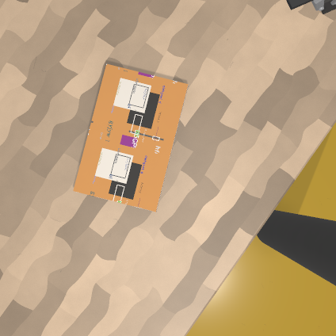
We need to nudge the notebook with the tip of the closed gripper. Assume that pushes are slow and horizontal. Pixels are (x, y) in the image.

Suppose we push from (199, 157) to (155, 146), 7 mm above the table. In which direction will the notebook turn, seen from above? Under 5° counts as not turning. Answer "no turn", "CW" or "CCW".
no turn

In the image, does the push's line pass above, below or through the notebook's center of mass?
Through it
